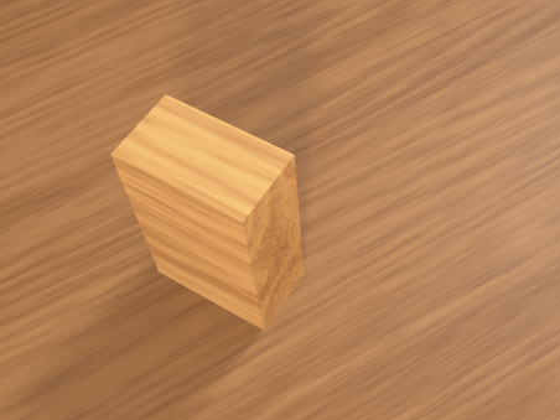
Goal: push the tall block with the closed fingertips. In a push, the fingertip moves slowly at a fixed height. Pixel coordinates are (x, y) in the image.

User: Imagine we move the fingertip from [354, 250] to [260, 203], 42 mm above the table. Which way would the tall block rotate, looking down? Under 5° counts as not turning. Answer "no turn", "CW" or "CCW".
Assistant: CCW
